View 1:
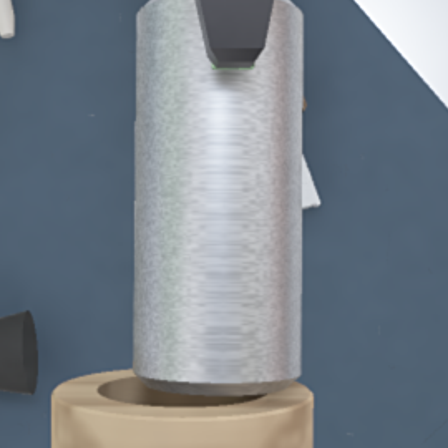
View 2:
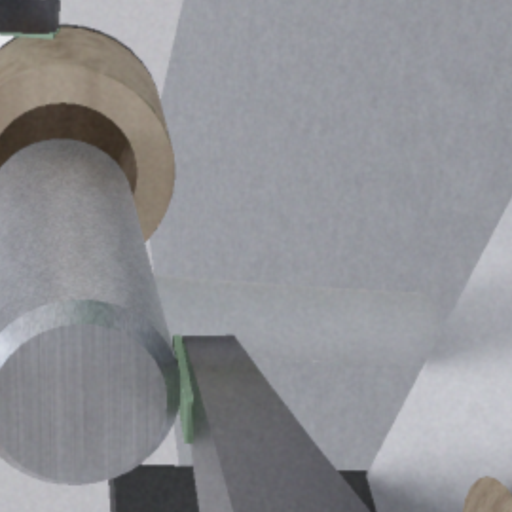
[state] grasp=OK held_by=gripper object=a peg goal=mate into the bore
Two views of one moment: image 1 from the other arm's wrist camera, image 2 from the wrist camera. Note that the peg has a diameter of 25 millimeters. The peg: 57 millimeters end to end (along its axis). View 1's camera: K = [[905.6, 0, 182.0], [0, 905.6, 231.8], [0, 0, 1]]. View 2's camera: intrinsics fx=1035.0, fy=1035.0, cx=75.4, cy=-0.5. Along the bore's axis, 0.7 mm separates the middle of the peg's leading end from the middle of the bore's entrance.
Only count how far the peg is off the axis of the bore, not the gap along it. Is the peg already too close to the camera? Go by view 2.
No
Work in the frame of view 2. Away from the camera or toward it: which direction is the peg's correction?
Toward the camera.
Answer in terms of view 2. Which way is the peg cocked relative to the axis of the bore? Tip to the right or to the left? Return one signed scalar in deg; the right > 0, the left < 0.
-3
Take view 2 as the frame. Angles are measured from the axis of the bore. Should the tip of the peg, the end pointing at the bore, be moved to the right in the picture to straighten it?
Yes
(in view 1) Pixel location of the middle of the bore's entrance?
(182, 389)
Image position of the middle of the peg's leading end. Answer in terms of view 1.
(216, 385)
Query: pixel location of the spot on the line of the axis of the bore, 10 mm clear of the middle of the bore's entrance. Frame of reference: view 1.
(182, 322)
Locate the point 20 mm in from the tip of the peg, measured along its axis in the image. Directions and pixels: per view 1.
(217, 251)
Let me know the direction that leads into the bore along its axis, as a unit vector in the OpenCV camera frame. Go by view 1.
[-0.01, 1.00, 0.02]
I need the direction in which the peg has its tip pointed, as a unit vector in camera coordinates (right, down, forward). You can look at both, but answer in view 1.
[-0.01, 1.00, -0.03]
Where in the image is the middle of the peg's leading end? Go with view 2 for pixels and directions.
(59, 203)
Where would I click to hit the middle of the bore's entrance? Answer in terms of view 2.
(62, 174)
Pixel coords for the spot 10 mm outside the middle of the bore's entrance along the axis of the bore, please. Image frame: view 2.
(61, 197)
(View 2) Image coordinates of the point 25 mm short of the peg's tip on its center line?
(66, 273)
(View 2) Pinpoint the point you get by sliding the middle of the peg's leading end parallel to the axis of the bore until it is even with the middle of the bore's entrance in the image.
(59, 201)
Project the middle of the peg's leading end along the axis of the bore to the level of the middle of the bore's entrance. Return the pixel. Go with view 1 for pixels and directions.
(216, 389)
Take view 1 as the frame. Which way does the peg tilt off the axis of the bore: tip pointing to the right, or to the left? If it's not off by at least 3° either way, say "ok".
ok
